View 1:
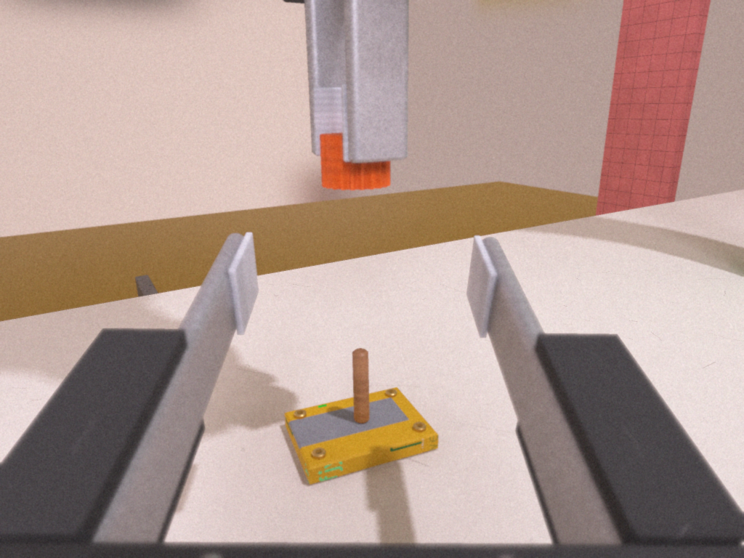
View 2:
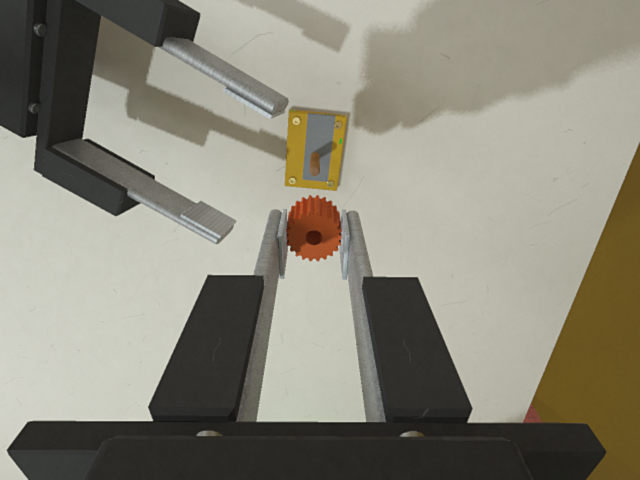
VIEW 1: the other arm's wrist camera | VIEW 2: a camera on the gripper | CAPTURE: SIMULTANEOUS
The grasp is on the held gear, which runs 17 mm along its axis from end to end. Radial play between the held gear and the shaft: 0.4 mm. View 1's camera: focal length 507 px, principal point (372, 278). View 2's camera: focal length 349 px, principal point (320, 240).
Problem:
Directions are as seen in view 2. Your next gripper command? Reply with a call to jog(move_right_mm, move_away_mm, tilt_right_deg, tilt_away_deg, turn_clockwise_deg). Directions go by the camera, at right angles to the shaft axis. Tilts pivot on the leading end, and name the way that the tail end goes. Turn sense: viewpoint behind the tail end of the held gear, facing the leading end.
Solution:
jog(0.0, 0.0, 0, 0, 0)
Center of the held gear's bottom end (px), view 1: (356, 185)
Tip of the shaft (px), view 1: (360, 350)
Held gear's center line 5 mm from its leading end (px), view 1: (356, 170)
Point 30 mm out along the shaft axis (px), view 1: (358, 277)
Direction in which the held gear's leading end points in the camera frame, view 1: [0.01, 0.95, 0.32]
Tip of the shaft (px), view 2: (314, 171)
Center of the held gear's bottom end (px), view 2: (314, 218)
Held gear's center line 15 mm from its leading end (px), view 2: (314, 235)
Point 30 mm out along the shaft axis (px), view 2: (314, 190)
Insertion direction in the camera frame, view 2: [-0.01, -0.51, 0.86]
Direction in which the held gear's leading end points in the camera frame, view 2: [-0.01, -0.51, 0.86]
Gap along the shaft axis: 63.5 mm
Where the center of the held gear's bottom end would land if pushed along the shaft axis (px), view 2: (314, 171)
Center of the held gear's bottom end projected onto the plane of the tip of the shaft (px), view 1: (360, 350)

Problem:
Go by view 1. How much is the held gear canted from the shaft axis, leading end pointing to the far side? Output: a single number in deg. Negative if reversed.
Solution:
0
